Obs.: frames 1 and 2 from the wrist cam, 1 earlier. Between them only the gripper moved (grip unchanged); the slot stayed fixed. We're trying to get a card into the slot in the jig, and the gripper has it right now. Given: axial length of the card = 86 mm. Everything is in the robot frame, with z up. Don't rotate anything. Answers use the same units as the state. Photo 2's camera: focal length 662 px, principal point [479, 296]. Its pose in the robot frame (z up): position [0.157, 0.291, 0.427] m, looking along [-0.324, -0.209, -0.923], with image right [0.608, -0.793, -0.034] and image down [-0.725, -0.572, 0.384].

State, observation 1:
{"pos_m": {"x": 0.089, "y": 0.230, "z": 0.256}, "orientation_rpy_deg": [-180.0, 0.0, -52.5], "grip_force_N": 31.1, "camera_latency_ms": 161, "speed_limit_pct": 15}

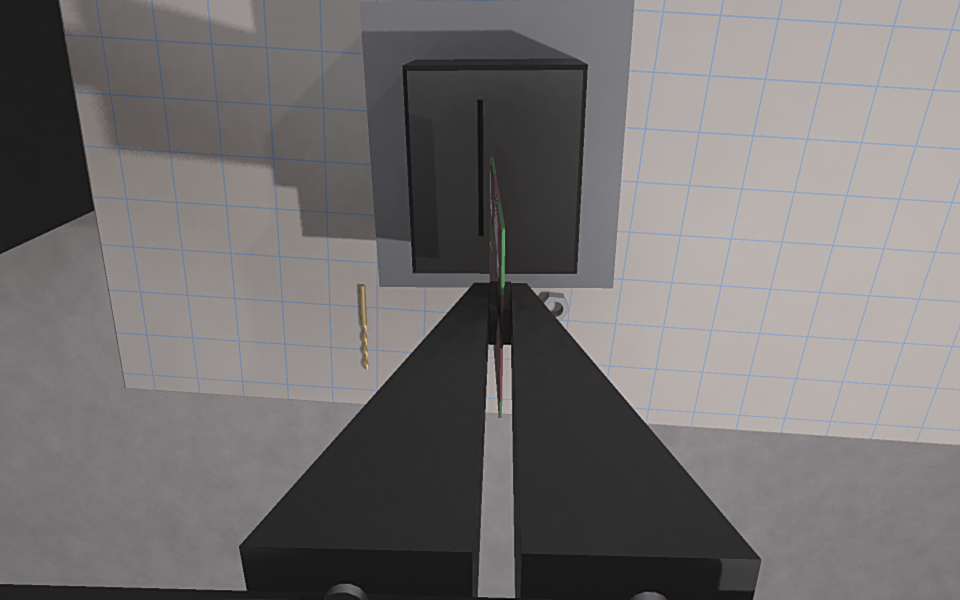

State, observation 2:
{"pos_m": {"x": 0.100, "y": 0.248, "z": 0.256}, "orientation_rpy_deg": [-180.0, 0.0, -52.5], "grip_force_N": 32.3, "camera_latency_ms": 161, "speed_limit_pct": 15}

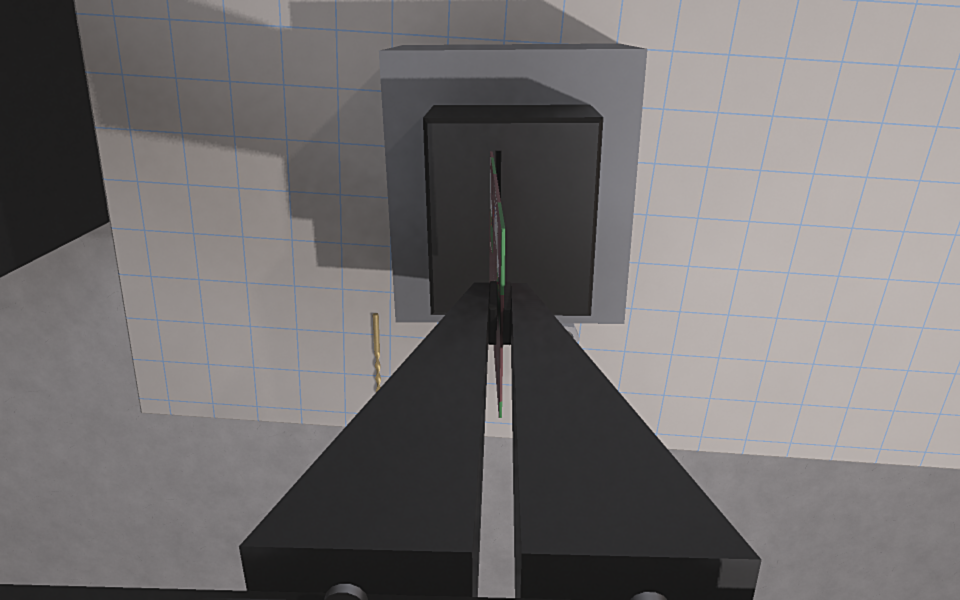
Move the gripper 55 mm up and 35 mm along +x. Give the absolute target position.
{"x": 0.135, "y": 0.248, "z": 0.311}
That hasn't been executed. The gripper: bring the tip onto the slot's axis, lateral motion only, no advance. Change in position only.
{"x": -0.003, "y": -0.005, "z": 0.000}
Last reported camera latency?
161 ms
